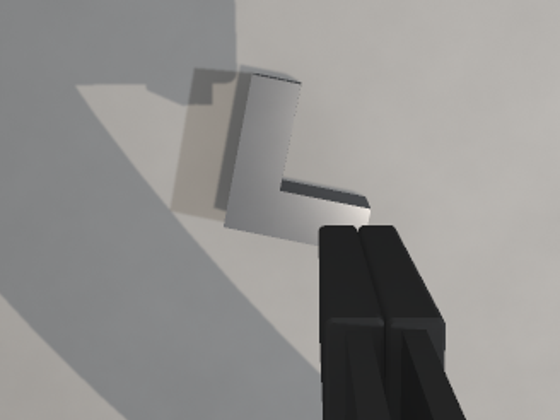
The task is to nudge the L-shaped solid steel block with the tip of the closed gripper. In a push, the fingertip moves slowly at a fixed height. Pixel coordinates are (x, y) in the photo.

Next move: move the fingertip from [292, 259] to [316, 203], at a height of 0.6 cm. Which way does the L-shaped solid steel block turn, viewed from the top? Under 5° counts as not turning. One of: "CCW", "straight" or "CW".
CCW
